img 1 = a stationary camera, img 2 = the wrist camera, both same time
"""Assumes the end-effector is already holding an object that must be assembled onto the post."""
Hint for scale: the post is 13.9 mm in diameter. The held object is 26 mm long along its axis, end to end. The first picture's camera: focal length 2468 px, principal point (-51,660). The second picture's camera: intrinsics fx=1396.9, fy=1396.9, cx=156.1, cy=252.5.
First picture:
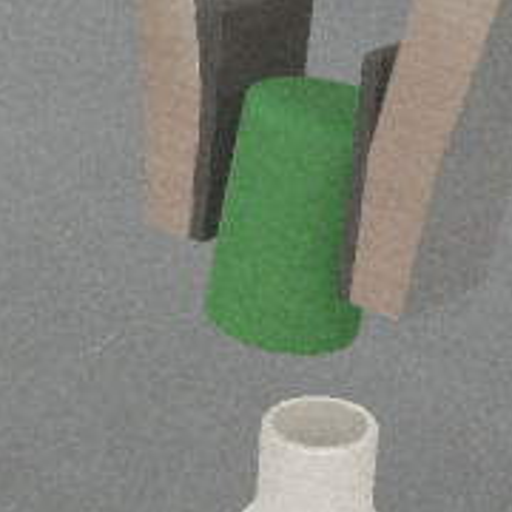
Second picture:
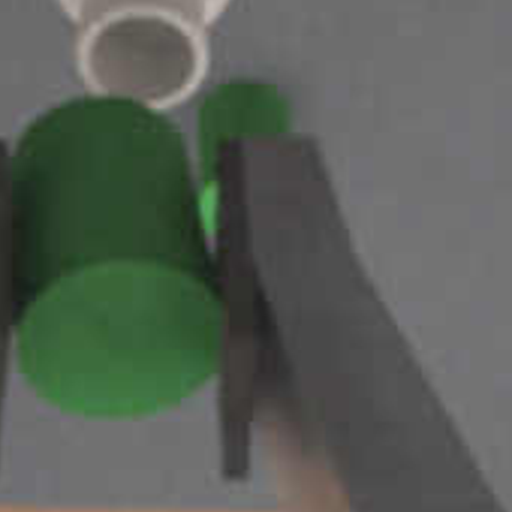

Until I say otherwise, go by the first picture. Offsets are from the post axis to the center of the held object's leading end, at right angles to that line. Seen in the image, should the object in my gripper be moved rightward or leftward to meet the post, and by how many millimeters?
Rightward, 6 mm
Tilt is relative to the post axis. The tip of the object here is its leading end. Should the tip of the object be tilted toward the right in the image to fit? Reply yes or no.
yes
